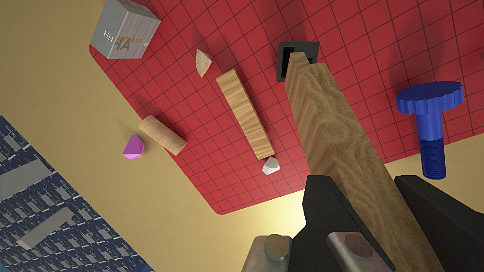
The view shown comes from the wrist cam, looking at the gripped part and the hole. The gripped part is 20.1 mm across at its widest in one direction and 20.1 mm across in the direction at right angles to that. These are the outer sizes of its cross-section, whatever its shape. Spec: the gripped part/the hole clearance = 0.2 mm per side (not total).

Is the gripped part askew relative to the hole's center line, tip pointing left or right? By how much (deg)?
Left, 11°

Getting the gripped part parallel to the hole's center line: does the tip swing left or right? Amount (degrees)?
Right, 11°

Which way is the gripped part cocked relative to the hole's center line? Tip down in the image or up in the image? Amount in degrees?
Up, 29°

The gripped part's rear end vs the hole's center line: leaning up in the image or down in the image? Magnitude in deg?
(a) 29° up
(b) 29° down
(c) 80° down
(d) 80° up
b

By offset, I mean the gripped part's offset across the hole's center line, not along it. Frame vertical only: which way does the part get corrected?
Toward the top

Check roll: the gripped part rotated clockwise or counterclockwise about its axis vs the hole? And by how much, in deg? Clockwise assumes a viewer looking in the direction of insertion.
0°
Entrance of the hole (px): [296, 62]
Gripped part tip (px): [304, 68]
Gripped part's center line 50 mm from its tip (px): [337, 142]
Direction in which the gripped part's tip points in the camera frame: [-0.05, -0.80, 0.59]
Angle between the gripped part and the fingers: 29°
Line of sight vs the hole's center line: 7°
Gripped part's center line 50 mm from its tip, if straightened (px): [329, 79]
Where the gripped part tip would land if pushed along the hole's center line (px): [298, 65]
